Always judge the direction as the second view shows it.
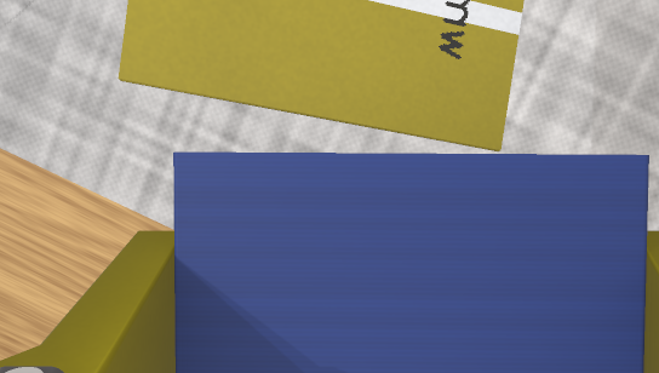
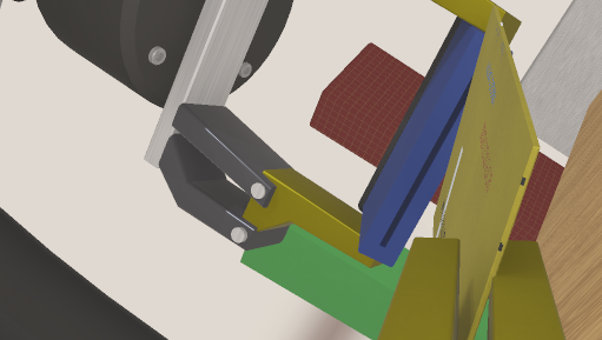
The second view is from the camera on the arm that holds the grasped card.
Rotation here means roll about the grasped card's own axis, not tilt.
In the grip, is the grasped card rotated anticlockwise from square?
No
